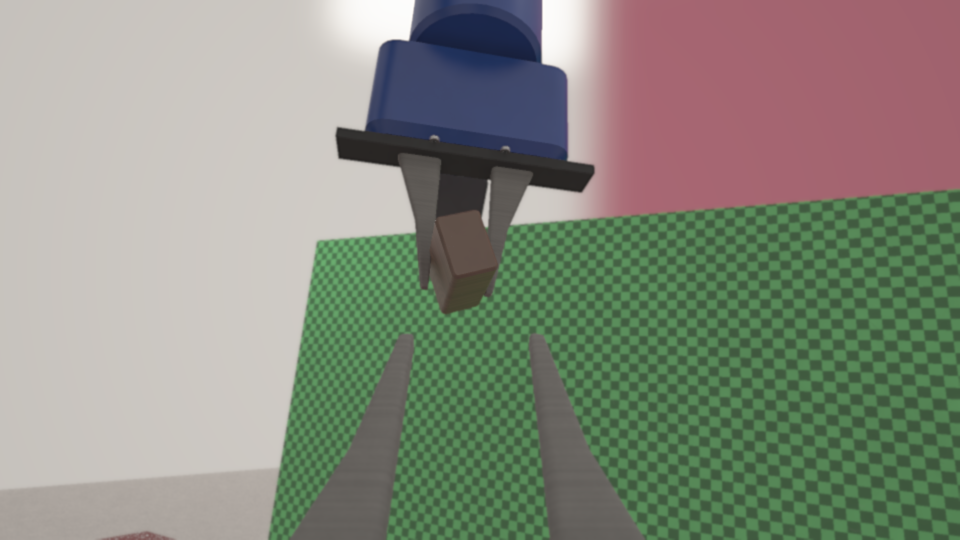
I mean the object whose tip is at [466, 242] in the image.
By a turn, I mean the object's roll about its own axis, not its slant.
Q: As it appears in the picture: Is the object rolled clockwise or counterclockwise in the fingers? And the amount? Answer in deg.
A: 21° counterclockwise

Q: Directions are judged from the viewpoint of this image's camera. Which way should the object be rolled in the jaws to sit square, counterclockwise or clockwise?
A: Clockwise

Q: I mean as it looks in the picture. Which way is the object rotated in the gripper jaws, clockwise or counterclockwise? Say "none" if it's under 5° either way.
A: Counterclockwise

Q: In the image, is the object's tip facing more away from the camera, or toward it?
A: Toward

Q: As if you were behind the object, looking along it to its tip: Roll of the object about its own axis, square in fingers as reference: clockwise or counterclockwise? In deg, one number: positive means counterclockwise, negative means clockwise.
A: -21
